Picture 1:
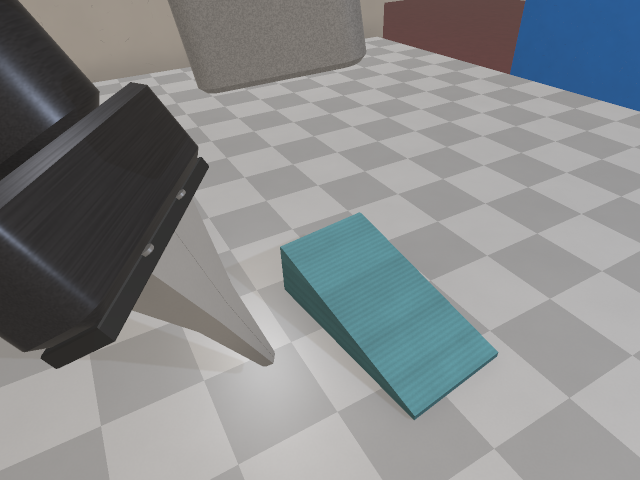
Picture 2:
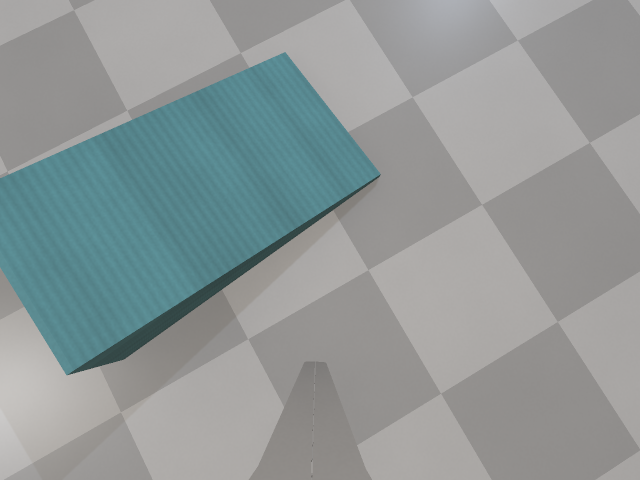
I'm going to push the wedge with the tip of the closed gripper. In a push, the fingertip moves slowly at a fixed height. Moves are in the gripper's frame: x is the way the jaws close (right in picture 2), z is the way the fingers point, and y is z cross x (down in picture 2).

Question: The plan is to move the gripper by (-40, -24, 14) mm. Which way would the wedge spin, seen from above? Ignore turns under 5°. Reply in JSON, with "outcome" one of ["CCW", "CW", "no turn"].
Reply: {"outcome": "CW"}
